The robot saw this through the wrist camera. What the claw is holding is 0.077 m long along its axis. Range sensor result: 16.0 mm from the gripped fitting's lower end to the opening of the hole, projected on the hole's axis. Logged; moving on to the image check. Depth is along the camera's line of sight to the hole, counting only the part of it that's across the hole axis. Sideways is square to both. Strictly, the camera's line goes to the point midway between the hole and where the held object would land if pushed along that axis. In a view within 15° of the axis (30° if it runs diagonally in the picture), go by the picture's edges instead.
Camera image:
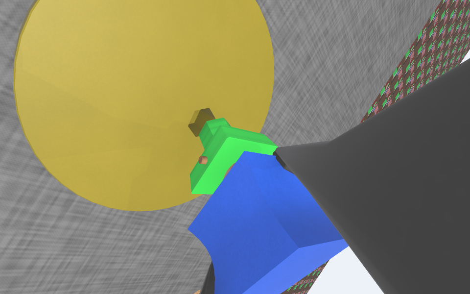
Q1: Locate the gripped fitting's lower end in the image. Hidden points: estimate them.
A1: (215, 130)
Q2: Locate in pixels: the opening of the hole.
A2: (202, 122)
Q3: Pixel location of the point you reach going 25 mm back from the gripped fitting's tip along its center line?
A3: (231, 164)
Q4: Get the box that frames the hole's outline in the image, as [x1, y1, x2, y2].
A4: [188, 108, 215, 136]
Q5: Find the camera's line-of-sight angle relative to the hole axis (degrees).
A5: 38
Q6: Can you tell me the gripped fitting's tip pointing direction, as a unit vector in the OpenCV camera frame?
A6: [-0.37, -0.69, 0.63]
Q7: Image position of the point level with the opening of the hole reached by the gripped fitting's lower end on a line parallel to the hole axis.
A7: (199, 120)
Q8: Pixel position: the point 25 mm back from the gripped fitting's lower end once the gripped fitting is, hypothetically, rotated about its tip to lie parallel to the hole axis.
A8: (245, 149)
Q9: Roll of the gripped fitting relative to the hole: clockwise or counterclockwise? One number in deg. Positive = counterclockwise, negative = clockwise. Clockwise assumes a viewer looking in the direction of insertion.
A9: 9
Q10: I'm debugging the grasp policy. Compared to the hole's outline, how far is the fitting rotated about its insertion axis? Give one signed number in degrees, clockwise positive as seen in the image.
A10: -9°
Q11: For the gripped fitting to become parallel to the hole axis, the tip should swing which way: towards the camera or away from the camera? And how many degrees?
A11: 1° towards
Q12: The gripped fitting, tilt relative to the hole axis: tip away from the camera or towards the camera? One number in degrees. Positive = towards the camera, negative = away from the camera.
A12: -1
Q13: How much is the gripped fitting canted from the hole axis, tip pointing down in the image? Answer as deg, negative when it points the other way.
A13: -21
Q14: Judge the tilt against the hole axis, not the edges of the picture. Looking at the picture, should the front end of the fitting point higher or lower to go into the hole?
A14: lower
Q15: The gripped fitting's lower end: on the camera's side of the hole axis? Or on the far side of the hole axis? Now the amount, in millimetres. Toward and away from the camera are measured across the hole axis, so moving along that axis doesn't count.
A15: 2.4 mm to the camera's side
